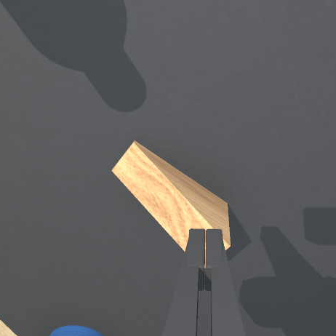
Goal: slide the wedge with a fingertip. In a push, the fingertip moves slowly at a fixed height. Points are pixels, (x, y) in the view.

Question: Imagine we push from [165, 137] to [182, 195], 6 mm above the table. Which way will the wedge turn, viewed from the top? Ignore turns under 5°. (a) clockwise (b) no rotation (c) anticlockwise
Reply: c
